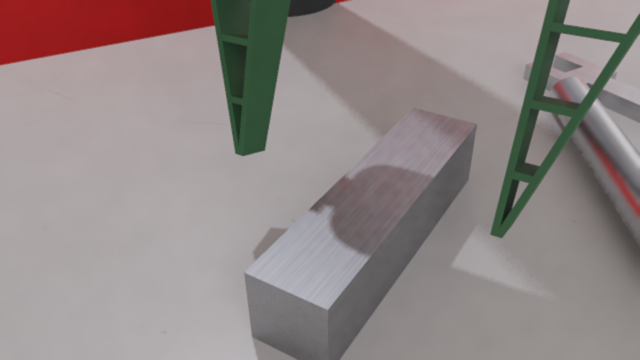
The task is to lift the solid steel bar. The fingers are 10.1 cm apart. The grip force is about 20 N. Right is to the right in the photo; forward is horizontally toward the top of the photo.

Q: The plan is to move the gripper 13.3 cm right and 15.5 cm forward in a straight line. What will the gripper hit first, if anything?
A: Nothing
